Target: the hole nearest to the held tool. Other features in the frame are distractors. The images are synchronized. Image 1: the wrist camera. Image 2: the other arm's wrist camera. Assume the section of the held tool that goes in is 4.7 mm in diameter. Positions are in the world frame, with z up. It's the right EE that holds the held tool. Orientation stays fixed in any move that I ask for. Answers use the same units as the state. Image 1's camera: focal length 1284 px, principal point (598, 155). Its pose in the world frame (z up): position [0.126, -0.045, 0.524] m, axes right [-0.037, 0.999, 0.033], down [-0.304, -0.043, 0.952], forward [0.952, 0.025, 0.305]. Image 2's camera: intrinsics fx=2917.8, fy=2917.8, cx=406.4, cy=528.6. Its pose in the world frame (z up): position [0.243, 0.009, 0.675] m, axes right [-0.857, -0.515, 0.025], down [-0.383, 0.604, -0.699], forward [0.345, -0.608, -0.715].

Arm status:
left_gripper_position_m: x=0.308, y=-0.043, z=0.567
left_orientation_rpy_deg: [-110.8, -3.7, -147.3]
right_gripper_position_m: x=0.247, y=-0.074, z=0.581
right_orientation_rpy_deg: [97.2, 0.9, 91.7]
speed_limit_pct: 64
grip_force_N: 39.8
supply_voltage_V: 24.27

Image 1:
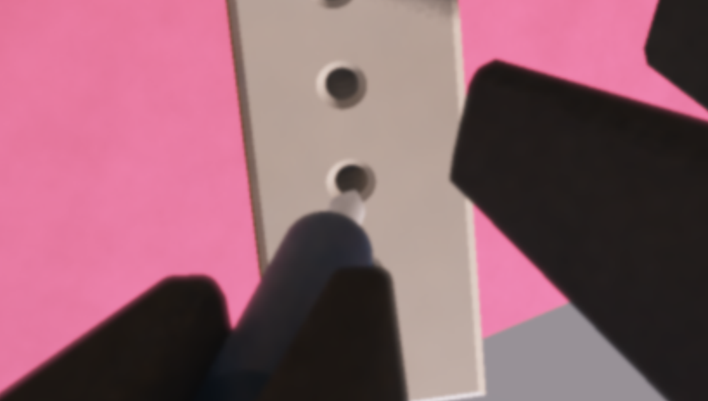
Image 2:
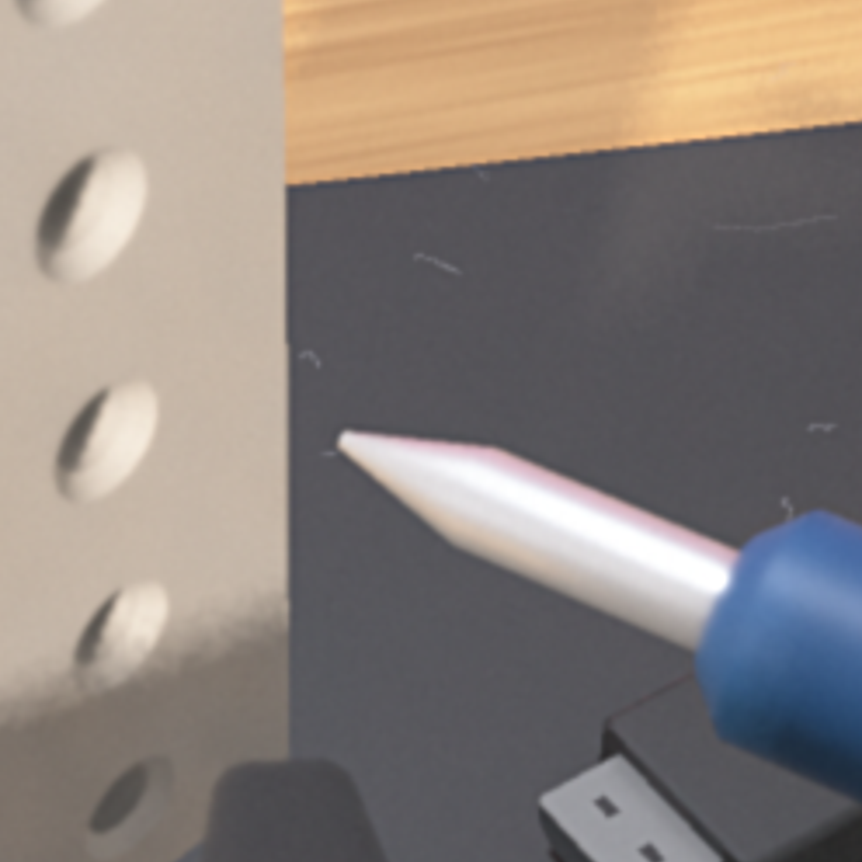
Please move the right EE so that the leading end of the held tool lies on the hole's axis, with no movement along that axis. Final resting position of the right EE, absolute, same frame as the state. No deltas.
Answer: x=0.247, y=-0.074, z=0.585

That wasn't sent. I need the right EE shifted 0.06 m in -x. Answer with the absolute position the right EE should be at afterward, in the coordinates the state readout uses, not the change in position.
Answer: x=0.187, y=-0.074, z=0.581
